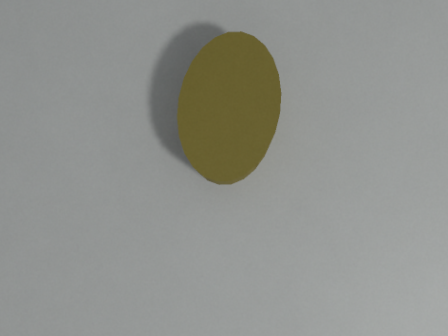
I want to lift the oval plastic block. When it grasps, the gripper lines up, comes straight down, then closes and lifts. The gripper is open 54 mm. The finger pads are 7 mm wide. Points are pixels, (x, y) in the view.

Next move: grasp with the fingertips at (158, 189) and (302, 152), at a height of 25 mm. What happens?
The fingers miss it, and close on air.
